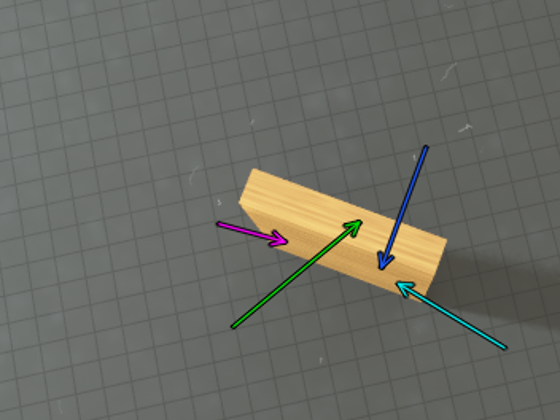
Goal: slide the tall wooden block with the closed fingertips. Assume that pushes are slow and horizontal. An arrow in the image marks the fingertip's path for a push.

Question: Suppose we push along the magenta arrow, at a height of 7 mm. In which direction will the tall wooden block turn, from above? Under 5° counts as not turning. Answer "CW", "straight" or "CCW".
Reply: straight
